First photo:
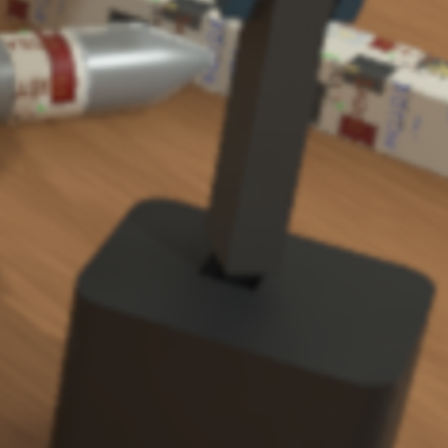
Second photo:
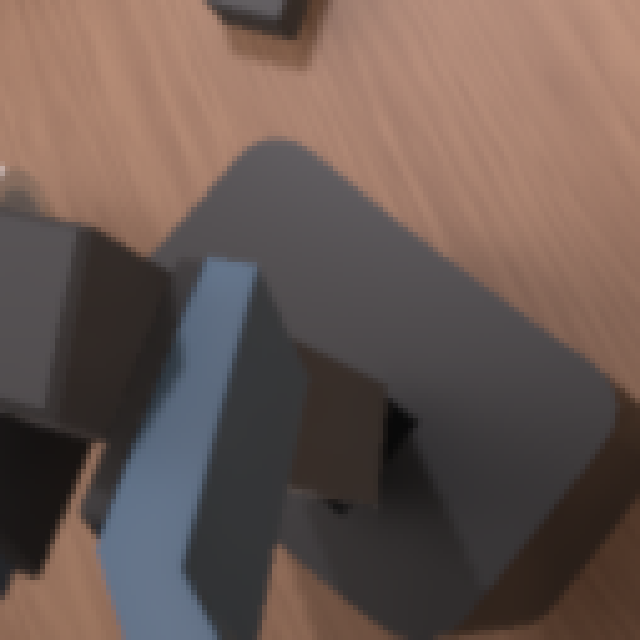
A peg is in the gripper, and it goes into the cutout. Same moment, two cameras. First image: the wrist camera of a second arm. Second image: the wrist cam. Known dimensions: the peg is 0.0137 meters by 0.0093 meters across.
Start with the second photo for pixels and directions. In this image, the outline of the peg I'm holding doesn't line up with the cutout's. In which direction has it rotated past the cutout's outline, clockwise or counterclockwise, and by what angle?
Counterclockwise, 32.6°.
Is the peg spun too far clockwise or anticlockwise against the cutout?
anticlockwise
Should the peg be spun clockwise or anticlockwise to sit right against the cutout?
clockwise
